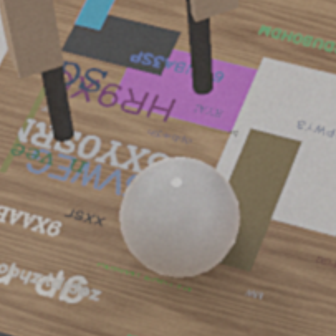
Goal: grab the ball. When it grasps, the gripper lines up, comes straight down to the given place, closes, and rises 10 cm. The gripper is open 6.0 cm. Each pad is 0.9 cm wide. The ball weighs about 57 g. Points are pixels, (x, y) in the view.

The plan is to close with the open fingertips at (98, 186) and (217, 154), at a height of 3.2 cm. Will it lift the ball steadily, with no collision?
No
